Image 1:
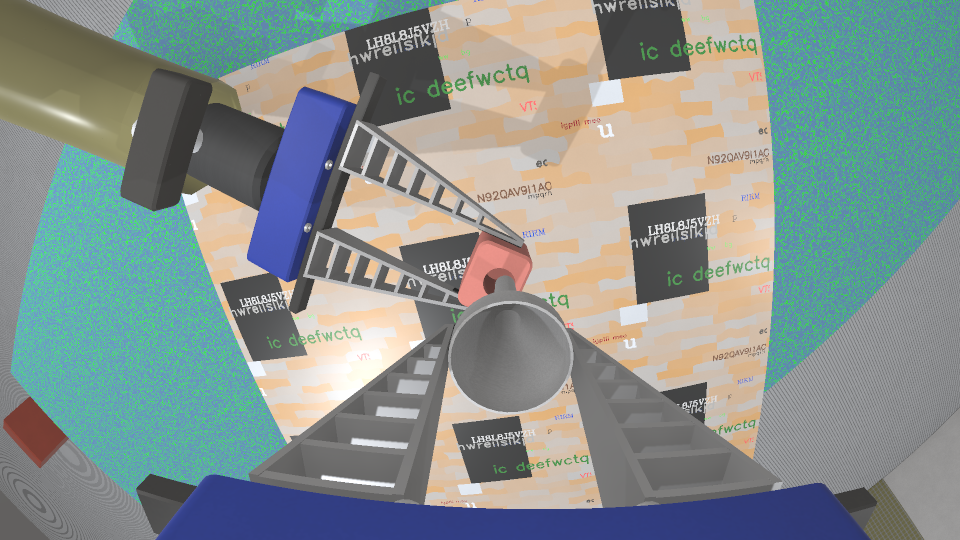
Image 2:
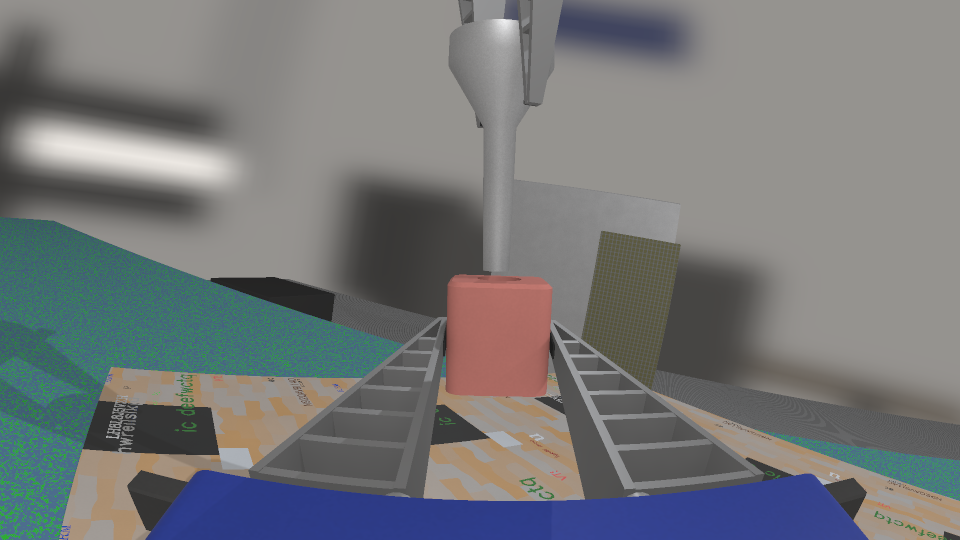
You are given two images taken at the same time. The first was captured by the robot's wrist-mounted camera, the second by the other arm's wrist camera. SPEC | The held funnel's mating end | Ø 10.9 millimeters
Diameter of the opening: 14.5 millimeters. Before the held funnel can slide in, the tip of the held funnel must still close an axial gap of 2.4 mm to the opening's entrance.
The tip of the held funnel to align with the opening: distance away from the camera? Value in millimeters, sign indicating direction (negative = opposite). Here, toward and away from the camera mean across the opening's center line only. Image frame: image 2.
-2.2
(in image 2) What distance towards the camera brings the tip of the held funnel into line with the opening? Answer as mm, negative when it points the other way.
2.2
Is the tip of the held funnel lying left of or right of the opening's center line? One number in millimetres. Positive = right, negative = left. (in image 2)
-1.2
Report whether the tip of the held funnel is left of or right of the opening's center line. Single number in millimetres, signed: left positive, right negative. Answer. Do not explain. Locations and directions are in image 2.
1.2
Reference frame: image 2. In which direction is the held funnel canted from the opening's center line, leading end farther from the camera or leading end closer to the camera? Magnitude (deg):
0°
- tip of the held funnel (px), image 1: (505, 285)
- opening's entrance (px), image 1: (499, 283)
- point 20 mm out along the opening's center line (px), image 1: (499, 297)
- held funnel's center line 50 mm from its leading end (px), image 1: (508, 324)
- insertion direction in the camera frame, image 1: [0.03, -0.24, 0.97]
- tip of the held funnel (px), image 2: (495, 270)
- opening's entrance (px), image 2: (499, 278)
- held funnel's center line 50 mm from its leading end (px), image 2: (500, 120)
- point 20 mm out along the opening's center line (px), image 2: (501, 217)
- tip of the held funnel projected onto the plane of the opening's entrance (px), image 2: (495, 277)
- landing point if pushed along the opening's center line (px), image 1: (504, 283)
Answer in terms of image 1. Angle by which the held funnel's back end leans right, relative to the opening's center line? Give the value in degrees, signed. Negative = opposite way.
0
